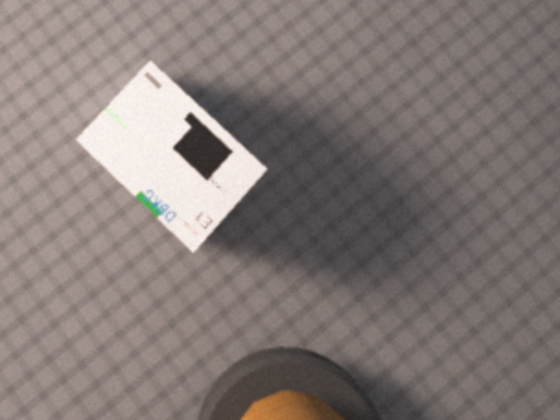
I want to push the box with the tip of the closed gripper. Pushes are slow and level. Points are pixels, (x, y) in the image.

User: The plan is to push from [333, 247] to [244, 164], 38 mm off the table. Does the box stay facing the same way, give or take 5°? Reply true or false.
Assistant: false
